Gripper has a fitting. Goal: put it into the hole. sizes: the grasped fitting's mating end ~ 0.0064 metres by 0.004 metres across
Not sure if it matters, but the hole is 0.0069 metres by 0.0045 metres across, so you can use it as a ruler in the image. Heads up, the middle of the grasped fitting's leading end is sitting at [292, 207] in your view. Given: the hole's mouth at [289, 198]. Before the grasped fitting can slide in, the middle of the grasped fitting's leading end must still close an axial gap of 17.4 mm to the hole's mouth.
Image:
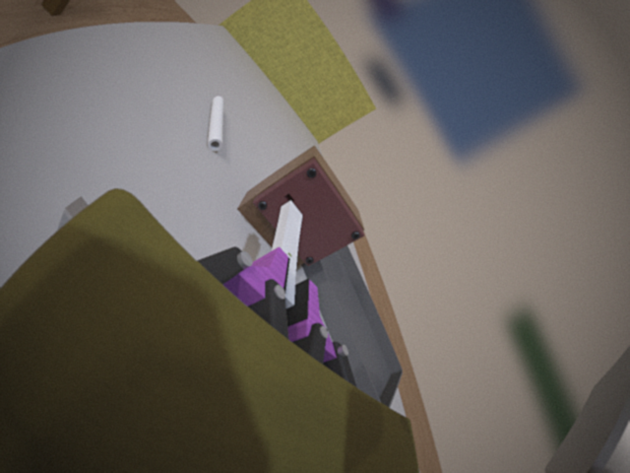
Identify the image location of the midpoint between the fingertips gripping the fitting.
[281, 277]
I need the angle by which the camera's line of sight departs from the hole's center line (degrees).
25 degrees
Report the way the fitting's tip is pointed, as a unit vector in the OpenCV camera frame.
[0.00, -0.54, 0.84]
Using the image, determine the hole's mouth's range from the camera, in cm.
18.1 cm
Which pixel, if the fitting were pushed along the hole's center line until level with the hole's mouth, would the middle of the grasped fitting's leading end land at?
[294, 196]
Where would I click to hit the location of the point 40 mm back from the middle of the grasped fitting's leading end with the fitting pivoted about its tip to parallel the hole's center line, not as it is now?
[286, 242]
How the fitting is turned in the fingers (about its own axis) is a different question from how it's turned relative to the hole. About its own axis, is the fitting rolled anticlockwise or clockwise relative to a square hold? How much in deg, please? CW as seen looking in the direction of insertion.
Can't tell exactly from this view: somewhere between 21 degrees clockwise and 7 degrees anticlockwise. A closer look or another angle would help.
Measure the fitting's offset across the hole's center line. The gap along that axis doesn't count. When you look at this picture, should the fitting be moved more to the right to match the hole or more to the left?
left
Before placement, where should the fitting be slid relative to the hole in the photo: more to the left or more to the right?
It should be slid more to the left.
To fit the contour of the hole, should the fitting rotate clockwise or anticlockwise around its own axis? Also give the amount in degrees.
Can't tell exactly from this view: somewhere between 25 degrees clockwise and 4 degrees anticlockwise. A closer look or another angle would help.
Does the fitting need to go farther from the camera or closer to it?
Farther from the camera, by 2.6 mm.
